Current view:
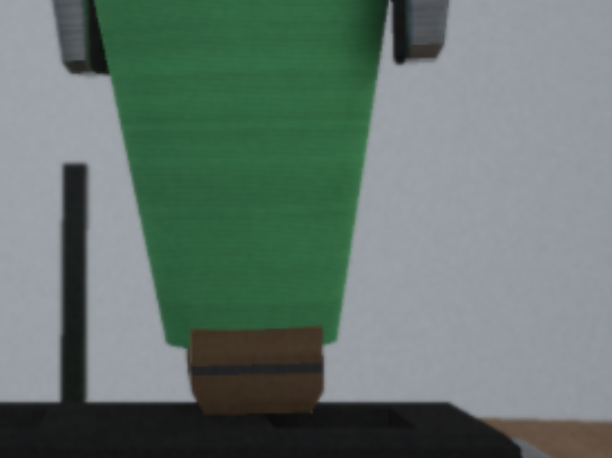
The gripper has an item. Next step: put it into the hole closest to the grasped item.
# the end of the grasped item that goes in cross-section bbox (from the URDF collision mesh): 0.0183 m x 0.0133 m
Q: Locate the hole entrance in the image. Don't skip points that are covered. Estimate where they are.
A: (334, 417)
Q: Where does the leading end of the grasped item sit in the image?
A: (253, 401)
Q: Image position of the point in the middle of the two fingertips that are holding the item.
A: (247, 68)
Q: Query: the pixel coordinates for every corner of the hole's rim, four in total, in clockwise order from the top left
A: (260, 407), (389, 407), (418, 428), (273, 428)
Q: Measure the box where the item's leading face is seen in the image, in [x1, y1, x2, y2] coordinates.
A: [198, 389, 312, 414]
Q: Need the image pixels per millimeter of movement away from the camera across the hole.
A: 1.5
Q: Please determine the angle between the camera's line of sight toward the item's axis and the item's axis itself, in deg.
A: 74°
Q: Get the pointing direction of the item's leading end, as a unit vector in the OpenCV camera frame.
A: [0.02, 1.00, -0.05]
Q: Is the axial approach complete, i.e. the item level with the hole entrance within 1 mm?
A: Yes
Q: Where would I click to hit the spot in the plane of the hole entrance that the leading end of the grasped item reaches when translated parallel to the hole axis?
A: (253, 408)
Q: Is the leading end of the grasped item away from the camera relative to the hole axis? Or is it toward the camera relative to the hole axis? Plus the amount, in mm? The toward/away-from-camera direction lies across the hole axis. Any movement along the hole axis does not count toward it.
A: Away, 4.7 mm
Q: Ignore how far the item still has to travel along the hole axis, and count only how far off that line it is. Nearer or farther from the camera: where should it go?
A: nearer
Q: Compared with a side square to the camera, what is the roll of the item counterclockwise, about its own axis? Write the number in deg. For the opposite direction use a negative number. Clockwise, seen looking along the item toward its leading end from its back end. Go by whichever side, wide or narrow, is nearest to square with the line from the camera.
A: 7
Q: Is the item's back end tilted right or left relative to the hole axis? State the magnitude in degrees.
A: 0°
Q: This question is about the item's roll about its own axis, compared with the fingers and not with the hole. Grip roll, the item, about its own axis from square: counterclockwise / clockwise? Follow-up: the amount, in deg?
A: Counterclockwise, 16°
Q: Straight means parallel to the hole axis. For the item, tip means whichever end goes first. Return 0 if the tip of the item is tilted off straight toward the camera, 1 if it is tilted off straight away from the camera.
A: 1
